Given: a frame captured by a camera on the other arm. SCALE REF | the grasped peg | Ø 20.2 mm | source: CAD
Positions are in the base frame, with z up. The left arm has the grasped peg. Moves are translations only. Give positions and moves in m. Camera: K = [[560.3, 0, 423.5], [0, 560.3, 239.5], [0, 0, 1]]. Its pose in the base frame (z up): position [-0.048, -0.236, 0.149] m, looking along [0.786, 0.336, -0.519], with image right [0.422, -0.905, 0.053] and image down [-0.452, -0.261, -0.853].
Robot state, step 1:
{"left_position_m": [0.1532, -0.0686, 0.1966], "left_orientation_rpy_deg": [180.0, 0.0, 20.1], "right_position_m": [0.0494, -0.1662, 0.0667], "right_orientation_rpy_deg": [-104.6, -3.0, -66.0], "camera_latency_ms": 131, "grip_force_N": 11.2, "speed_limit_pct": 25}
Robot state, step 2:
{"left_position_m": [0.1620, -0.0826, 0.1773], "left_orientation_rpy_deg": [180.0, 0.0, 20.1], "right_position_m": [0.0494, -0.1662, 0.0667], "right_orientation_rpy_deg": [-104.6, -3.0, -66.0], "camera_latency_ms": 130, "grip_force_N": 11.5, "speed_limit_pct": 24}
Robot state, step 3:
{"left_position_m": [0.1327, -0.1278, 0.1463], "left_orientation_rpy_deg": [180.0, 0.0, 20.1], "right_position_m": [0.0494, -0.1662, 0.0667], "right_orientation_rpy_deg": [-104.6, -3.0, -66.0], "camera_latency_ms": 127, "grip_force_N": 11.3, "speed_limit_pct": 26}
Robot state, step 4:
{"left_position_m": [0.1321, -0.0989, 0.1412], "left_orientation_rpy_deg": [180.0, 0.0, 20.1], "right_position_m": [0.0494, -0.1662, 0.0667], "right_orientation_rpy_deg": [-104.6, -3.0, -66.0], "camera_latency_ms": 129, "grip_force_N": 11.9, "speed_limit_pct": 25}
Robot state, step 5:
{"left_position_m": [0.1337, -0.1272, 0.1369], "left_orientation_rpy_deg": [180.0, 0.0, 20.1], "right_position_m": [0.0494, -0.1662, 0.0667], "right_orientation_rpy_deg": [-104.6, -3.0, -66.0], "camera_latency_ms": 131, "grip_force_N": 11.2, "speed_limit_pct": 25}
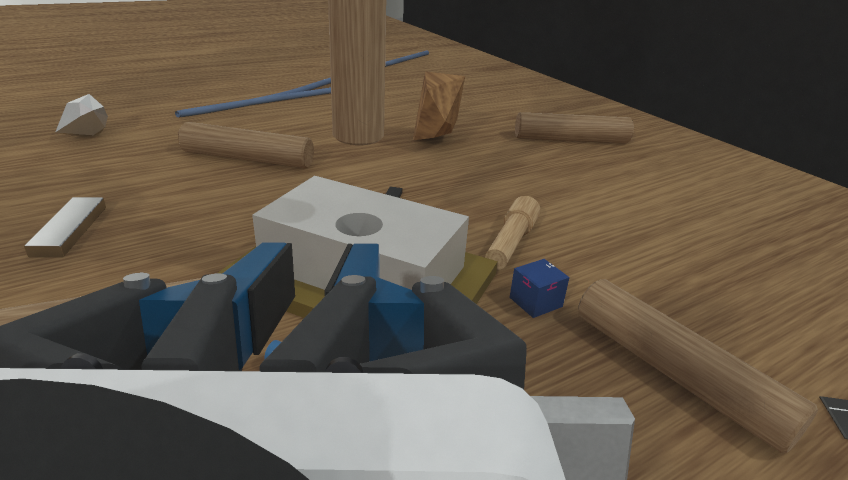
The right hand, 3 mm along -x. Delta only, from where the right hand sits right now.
[-0.0030, 0.0000, 0.0000]

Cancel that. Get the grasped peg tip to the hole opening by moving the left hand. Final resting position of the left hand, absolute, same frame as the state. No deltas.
[0.1337, -0.1272, 0.0971]
